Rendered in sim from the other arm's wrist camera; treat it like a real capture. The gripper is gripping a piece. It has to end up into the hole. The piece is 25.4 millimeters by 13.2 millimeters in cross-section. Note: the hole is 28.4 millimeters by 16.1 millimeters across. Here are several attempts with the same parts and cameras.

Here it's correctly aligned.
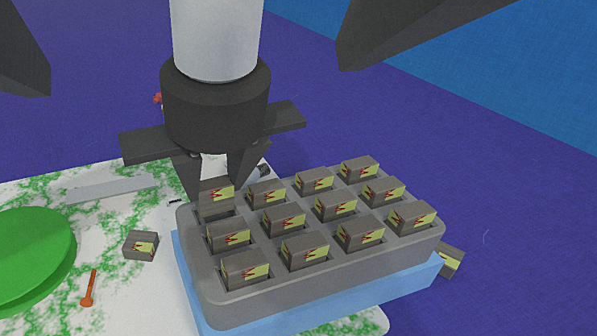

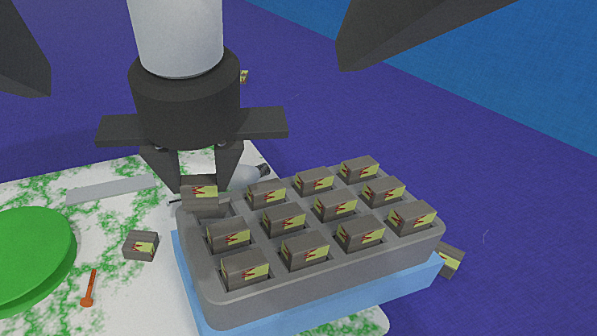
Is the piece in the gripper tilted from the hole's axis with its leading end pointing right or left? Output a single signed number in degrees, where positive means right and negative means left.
1
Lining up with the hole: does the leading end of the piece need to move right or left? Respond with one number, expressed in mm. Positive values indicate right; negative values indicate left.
9.6
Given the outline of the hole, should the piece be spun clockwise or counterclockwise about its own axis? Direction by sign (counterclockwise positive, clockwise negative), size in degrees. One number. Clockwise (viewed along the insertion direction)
18
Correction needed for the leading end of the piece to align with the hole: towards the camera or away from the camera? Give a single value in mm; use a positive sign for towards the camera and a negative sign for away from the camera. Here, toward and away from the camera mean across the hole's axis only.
1.4
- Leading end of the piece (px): (201, 205)
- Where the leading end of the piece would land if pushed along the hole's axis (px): (201, 210)
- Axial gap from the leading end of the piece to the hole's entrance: 5.4 mm

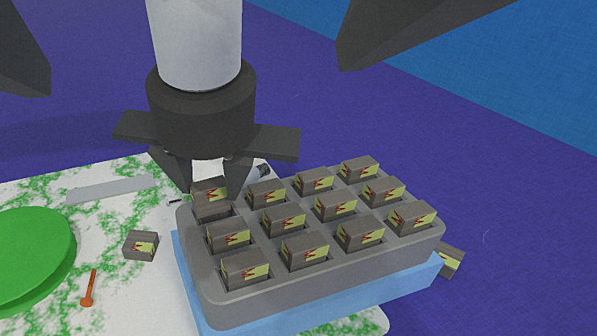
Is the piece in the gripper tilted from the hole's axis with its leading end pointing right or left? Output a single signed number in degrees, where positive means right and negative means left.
2
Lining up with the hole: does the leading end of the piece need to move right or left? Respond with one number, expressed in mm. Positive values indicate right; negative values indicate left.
2.4
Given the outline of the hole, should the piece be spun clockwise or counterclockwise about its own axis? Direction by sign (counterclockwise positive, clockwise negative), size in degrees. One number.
-1
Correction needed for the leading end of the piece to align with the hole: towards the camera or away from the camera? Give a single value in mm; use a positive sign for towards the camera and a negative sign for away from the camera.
1.1
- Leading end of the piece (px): (211, 209)
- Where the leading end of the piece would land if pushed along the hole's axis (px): (211, 210)
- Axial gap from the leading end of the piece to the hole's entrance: 0.6 mm

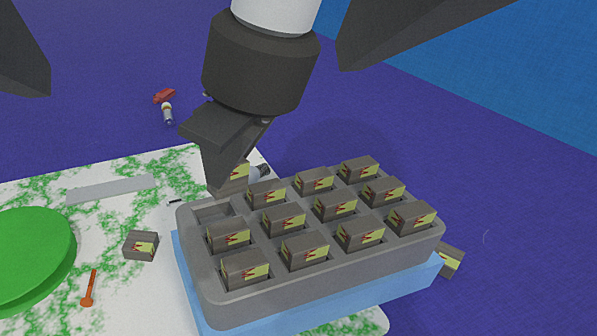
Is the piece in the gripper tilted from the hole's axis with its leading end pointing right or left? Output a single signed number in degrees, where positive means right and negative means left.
-3
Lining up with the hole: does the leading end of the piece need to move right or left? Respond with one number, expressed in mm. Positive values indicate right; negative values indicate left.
-9.3
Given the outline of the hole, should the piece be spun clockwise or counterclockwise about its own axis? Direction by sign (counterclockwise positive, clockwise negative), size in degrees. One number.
-12
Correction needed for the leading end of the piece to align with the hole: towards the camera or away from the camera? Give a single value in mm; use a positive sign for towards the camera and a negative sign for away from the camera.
0.4
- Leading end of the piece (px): (227, 190)
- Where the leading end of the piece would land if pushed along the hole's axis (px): (227, 210)
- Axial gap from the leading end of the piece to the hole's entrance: 18.8 mm

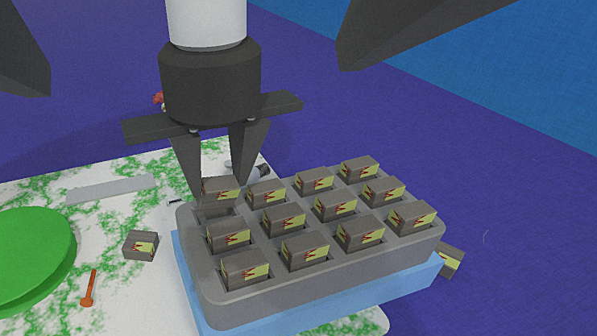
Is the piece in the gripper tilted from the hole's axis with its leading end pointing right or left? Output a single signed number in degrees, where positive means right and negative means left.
-15
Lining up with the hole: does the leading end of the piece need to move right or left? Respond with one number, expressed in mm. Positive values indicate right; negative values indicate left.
0.8
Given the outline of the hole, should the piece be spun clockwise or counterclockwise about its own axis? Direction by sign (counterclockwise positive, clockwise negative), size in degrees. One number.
0
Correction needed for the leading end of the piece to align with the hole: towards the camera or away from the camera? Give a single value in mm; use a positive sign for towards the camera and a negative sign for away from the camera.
2.7
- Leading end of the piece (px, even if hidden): (213, 202)
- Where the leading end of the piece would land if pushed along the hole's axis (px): (213, 208)
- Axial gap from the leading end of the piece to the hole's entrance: 5.9 mm

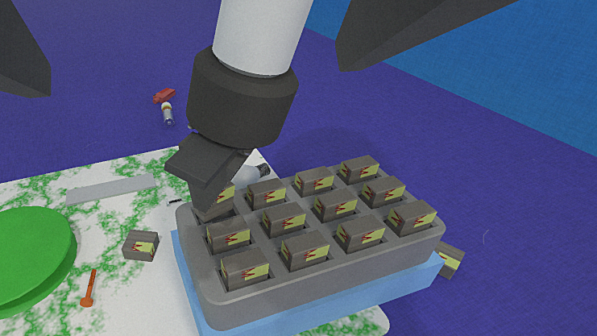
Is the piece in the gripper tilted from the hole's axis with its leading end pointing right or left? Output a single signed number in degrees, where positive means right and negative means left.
-6
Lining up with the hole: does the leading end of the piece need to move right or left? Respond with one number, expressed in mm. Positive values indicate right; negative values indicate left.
1.4
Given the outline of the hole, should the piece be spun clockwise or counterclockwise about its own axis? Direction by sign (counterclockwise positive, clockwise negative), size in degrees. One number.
-18
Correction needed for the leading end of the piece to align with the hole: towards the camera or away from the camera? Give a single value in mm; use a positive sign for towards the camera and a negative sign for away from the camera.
-1.6
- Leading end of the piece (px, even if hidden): (212, 211)
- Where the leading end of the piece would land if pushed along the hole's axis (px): (213, 212)
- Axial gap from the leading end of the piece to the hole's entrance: 1.5 mm
